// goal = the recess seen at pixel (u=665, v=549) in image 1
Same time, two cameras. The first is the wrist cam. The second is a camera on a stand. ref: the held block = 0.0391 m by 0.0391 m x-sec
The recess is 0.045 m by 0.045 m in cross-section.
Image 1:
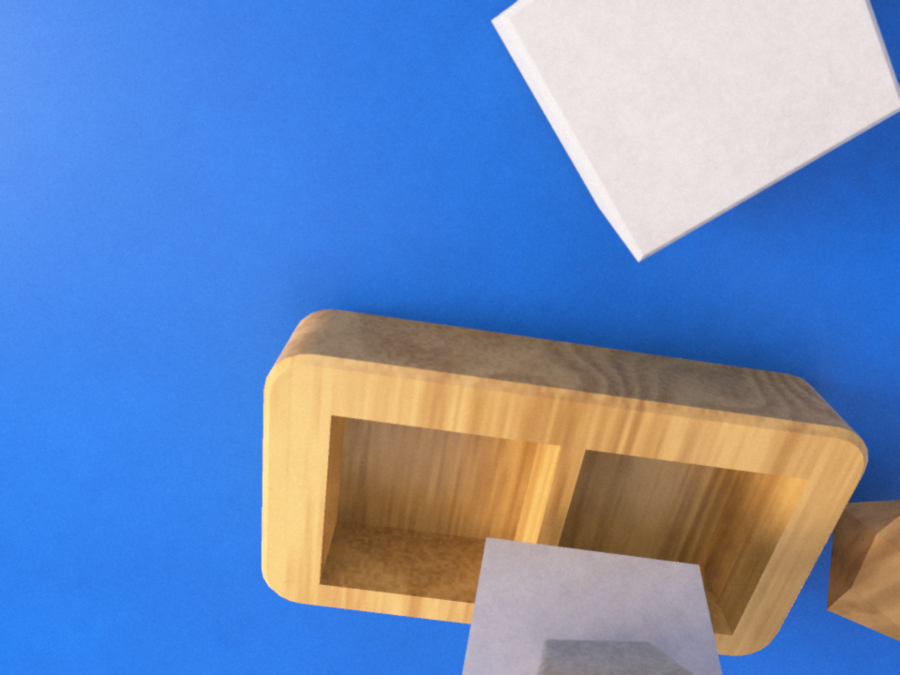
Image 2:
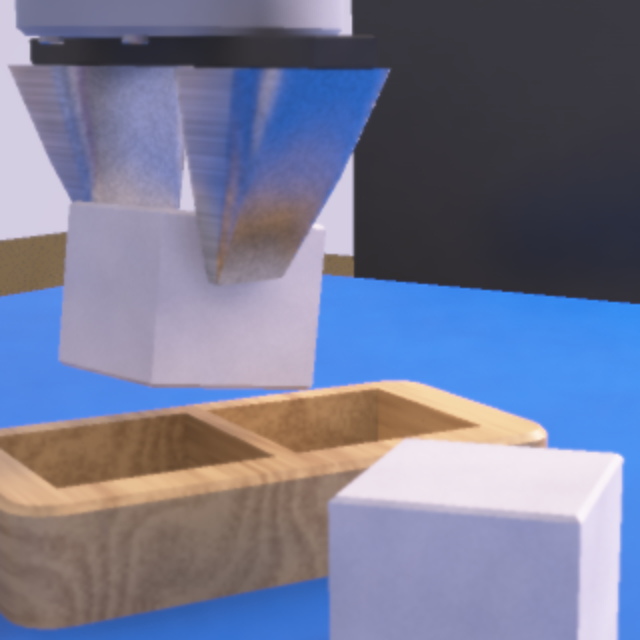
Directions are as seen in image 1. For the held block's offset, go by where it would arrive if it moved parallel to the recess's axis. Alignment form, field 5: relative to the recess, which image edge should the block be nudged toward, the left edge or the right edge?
Right edge
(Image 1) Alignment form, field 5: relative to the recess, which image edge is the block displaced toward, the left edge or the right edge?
Left edge
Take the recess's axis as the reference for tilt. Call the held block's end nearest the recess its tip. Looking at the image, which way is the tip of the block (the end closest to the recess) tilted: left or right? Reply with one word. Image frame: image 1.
right
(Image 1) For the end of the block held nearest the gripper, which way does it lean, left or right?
left
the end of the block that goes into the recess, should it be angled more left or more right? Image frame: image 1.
left
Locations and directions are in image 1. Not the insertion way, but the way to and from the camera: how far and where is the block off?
2 mm too far from the camera
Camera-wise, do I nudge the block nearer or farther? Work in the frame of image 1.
nearer
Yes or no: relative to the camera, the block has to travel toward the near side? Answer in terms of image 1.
Yes
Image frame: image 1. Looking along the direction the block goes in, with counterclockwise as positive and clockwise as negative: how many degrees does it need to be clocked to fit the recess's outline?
-8°
